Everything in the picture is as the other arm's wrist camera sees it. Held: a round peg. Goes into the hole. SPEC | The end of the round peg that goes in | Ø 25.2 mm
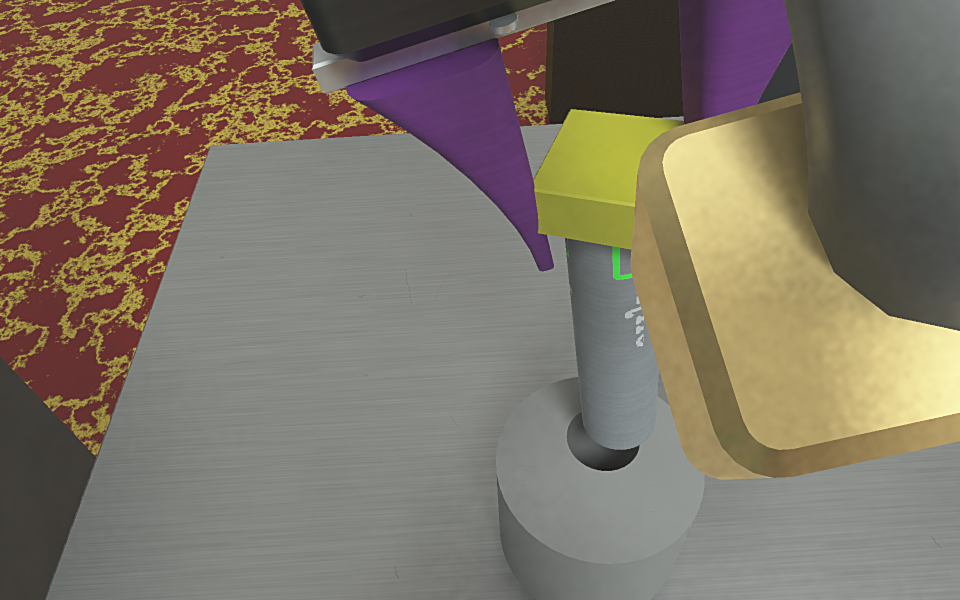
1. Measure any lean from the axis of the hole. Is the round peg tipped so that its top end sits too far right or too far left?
left
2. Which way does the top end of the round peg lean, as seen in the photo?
Left
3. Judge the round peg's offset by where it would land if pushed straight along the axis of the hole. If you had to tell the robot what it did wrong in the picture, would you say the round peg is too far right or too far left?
I'd say it's too far right.
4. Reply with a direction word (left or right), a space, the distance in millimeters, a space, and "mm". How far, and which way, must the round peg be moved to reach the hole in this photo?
left 4.0 mm
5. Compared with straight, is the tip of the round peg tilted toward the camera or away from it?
The tip is tilted 3° away from the camera.
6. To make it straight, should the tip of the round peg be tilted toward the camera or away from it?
The tip should be tilted 3° toward the camera.
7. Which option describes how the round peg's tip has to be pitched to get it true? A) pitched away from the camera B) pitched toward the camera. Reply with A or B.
B
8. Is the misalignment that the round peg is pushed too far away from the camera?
Yes
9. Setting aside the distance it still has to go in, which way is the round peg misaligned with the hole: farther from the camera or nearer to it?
Farther
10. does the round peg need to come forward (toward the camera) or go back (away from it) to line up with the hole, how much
forward, 1.7 mm
